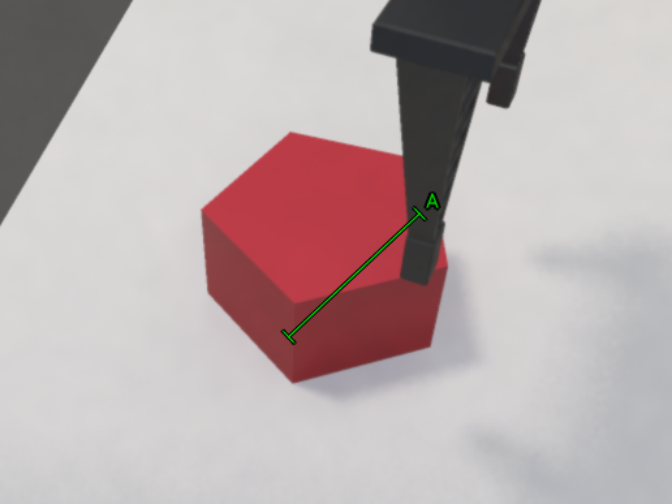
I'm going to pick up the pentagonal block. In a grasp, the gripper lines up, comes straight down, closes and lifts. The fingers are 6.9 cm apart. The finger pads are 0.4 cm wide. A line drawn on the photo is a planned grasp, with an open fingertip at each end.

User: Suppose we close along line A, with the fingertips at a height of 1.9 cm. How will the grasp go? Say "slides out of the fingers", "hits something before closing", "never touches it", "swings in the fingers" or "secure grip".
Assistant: hits something before closing
